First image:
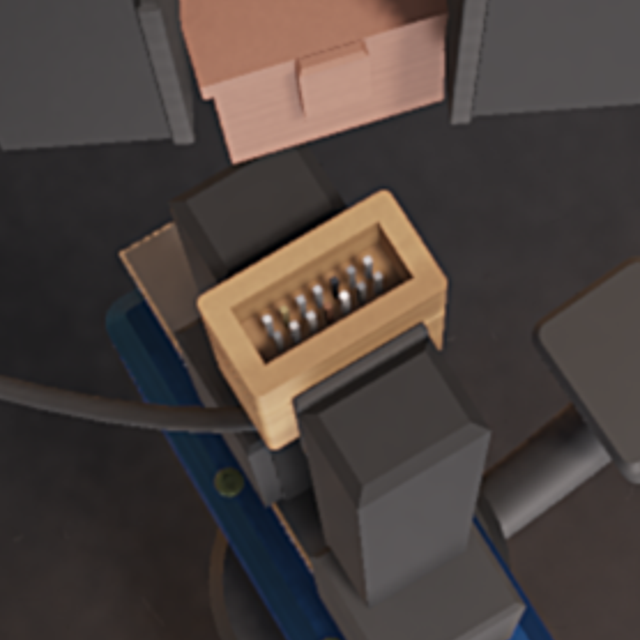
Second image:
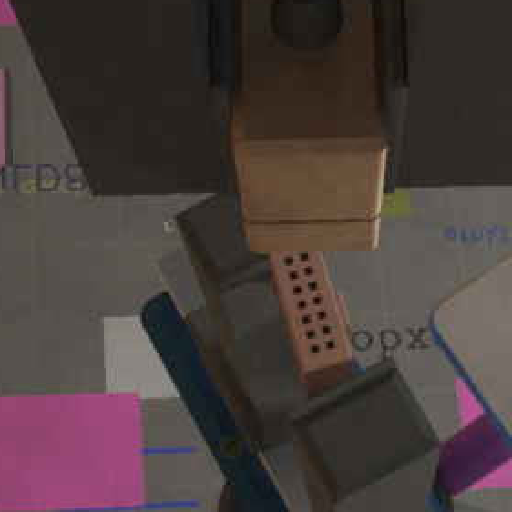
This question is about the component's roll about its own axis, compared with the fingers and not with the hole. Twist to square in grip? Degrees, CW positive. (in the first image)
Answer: +13°
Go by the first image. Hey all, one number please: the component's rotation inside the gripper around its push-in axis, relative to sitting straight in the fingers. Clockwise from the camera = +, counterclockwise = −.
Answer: -13°
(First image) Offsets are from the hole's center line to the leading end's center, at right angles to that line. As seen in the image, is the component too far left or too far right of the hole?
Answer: Too far right
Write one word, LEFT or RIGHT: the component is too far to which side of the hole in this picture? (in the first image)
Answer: RIGHT
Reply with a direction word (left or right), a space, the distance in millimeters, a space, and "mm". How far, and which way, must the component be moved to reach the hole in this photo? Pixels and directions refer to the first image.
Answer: left 2.3 mm
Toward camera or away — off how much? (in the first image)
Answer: 1.7 mm away from the camera.
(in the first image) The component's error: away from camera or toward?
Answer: Away from the camera.
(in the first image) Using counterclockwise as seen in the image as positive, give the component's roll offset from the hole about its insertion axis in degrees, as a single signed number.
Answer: -14
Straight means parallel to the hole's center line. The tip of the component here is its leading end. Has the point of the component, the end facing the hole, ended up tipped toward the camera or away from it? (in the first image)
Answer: Away from it
